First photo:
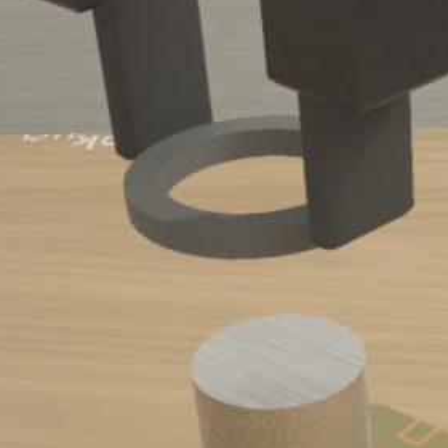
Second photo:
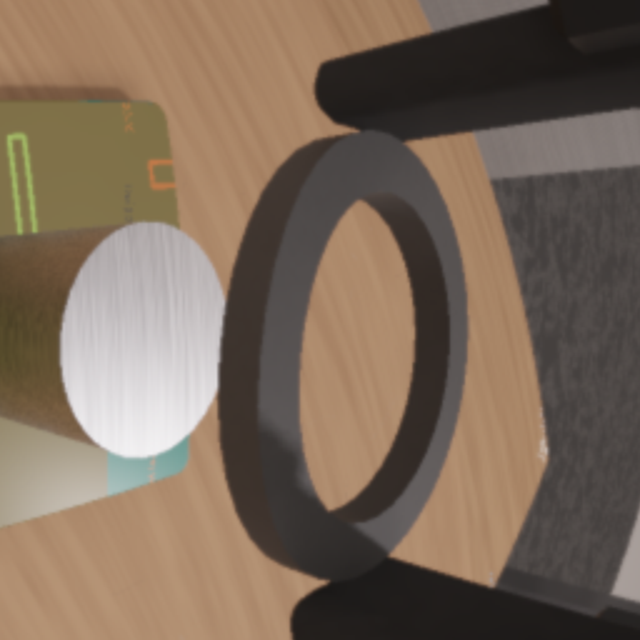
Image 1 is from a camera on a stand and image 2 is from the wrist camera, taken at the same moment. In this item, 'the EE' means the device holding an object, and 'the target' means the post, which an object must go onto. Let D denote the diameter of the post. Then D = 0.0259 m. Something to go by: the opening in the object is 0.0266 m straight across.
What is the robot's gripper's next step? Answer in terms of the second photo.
It's lined up and straight, so push it straight on.
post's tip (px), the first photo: [278, 359]
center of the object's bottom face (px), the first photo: [260, 197]
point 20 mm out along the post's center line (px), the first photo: [265, 238]
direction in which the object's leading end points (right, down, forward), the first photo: [0.06, 0.81, 0.58]
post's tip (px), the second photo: [152, 340]
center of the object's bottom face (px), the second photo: [348, 355]
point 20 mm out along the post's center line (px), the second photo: [293, 354]
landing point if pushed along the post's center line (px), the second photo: [152, 337]
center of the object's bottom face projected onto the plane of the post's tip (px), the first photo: [277, 358]
